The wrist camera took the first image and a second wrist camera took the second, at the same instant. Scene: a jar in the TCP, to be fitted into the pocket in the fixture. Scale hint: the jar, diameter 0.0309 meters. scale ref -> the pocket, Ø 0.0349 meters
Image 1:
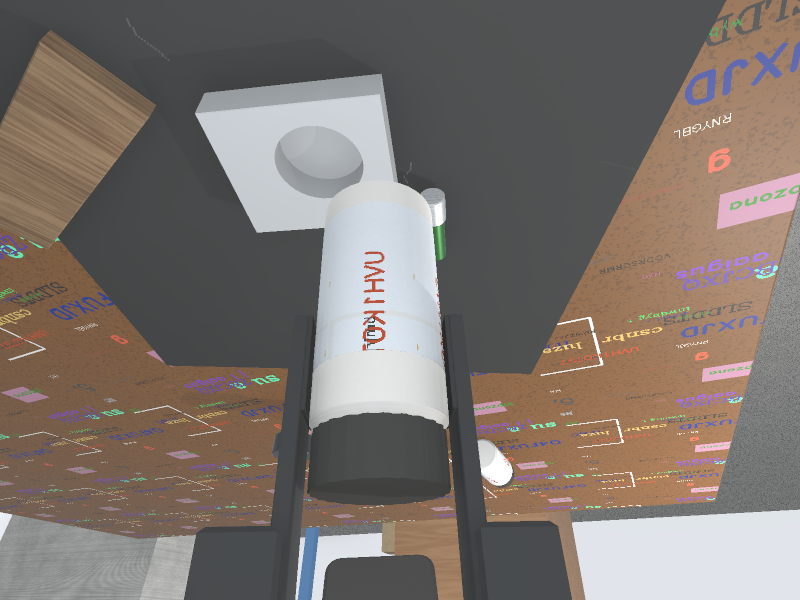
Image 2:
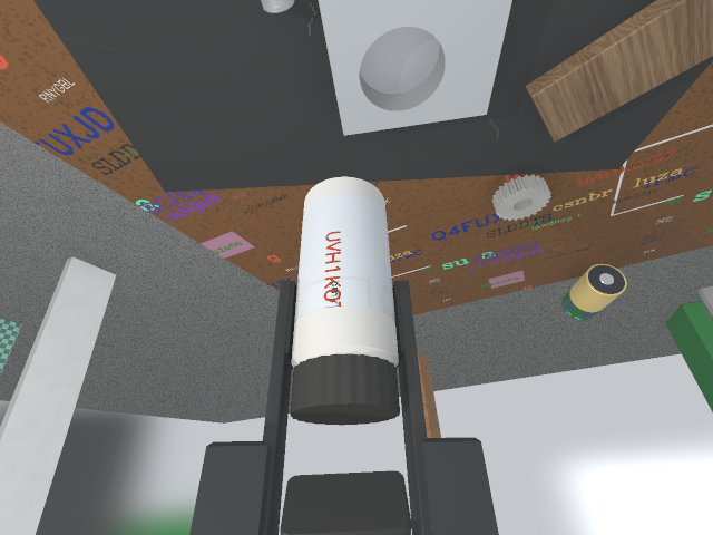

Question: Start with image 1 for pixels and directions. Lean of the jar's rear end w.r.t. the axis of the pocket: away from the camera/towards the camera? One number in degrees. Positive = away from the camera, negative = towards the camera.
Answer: 2
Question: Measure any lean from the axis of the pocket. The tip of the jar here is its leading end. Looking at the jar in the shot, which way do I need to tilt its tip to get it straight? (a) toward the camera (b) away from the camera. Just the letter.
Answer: b
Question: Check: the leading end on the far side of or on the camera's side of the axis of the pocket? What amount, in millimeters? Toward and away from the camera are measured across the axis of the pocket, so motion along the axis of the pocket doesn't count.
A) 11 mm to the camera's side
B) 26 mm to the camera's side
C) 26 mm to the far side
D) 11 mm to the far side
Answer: B
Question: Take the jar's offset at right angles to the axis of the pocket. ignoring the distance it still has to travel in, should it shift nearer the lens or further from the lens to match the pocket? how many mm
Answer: further from the lens, 26 mm
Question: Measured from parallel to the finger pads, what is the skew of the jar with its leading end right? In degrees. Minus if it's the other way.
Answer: 0
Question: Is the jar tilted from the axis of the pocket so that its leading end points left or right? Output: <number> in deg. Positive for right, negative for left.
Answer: -3
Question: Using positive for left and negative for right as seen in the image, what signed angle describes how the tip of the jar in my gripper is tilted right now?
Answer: 3°
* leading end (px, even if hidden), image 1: (378, 214)
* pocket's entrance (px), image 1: (319, 164)
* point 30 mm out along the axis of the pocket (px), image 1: (309, 219)
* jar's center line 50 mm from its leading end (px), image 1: (379, 371)
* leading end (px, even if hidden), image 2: (344, 203)
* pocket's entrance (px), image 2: (401, 73)
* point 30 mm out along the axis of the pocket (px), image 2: (412, 121)
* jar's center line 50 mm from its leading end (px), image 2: (345, 323)
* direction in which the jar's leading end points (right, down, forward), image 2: [-0.02, -0.84, 0.54]
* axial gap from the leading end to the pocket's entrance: 49 mm
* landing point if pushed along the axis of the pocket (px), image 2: (339, 120)
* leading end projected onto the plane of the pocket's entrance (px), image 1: (385, 118)
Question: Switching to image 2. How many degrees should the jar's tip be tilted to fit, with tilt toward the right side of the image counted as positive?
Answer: -2°
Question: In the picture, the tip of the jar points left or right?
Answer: right
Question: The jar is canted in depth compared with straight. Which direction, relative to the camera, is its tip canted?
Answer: Away from the camera
